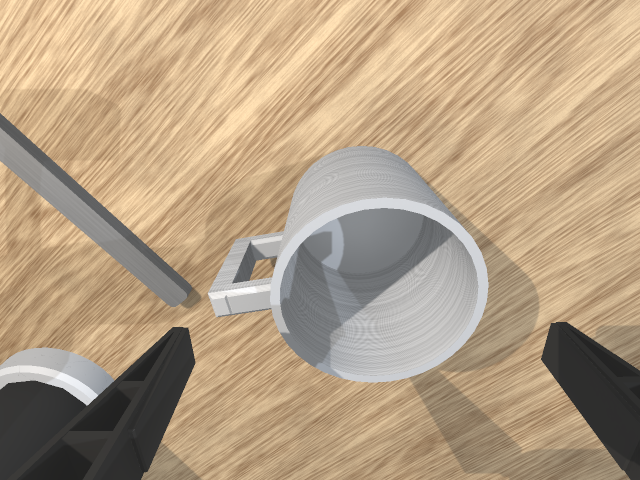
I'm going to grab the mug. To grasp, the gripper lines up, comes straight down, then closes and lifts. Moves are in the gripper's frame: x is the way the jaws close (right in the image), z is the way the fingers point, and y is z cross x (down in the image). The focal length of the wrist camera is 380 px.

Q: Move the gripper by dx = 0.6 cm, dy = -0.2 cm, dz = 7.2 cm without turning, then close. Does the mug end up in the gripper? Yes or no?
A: Yes
